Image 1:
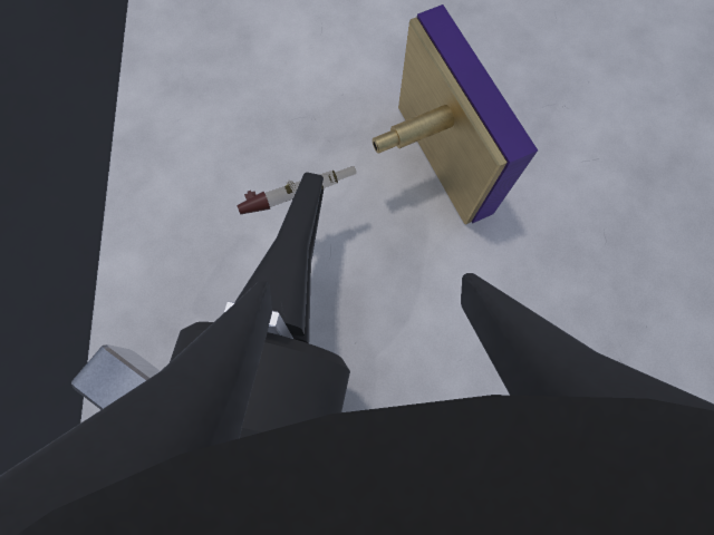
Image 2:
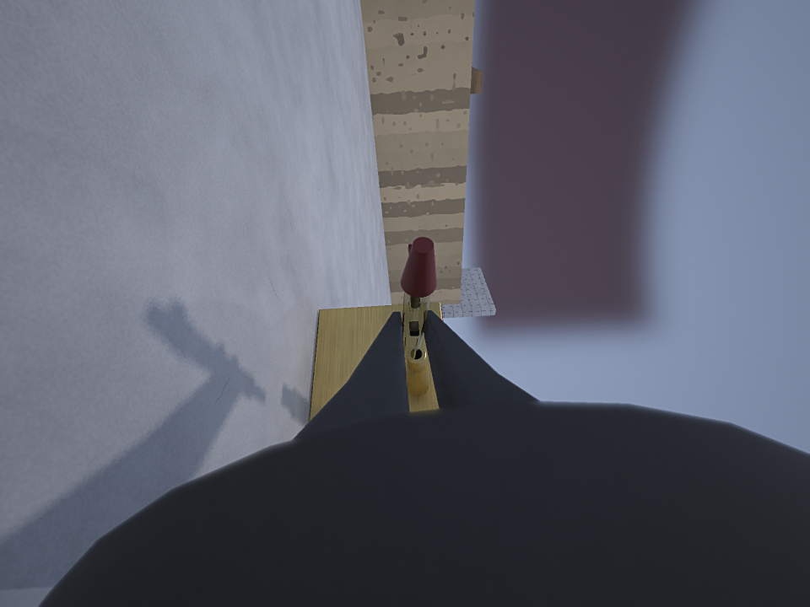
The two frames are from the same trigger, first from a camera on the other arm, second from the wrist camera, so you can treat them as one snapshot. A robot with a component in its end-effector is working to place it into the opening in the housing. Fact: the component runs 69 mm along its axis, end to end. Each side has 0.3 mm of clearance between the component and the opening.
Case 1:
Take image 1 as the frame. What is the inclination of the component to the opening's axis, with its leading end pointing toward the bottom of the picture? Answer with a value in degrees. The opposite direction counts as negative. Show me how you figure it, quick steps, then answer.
Leading end at (354,169)
50 mm back along its center line: (271,198)
If it were straight, that would be at (273,203)
The difference has a component of 5.6 px toward the top of the picture
At about 1.85 px/mm, that's 5.6 / 1.85 = 3.0 mm
Its rear end leans asin(3.0 / 50) = 3° that way, so its leading end points toward the bottom of the picture
Final answer: 3
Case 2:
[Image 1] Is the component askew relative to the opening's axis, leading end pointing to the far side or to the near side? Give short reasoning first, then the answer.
If it were straight, the component would be seen about 79° from end-on
It's seen about 75° from end-on
Its rear end leans 79 - 75 = 4° to the near side, so its leading end points to the far side
Final answer: far side
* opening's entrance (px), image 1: (375,146)
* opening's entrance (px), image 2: (416,353)
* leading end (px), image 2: (409,355)
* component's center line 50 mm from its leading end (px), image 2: (418,287)
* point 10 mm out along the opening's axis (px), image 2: (415,345)
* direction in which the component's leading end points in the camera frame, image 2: [-0.04, 0.53, 0.84]
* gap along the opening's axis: 16.1 mm
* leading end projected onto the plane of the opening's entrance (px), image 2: (410,369)
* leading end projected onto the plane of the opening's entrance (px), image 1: (380,159)
